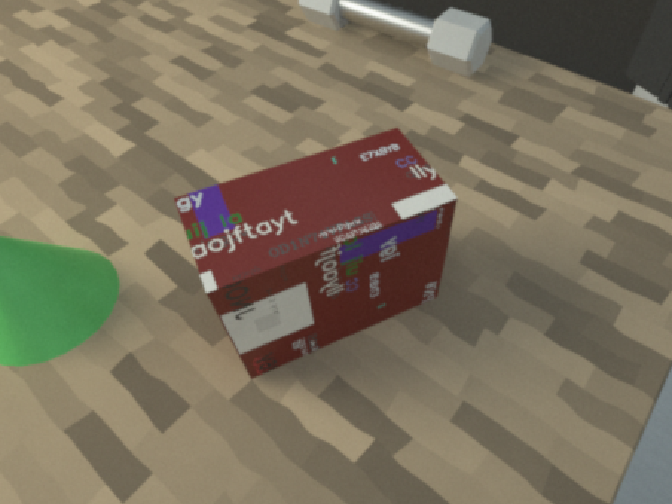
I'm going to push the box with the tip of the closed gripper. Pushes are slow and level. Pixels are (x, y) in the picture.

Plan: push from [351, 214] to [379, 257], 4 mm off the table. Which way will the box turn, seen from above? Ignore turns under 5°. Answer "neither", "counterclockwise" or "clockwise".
clockwise
